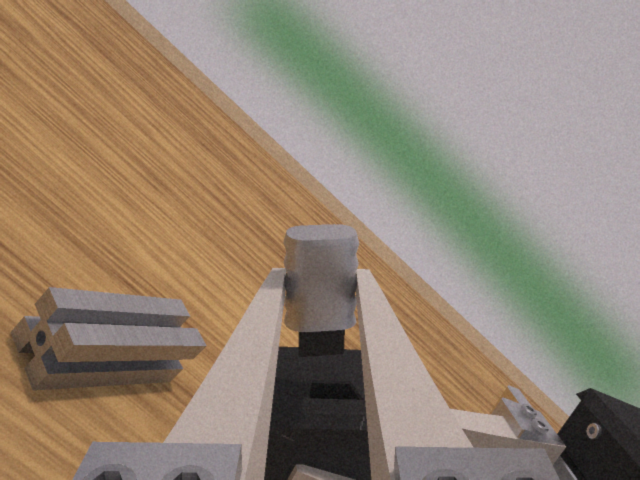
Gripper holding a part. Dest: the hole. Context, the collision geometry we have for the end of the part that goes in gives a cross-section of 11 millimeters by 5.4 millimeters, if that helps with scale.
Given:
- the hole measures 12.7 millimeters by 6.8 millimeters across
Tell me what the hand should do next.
Swing the part's rear end 7 deg right, pivoting on its tip. Shift the part 4.6 mm right and 1.7 mm closer to the camera. Then push it straight in.
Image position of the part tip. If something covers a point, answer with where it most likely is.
(319, 350)
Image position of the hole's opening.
(332, 389)
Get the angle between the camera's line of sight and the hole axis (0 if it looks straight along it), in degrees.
57 deg
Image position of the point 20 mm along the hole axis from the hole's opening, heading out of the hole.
(344, 316)
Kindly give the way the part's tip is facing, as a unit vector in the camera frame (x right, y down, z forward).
[-0.01, 0.94, 0.35]
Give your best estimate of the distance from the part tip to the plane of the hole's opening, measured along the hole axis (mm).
9.2 mm
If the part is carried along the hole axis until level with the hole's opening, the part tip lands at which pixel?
(314, 382)
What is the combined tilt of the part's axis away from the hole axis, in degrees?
7 deg
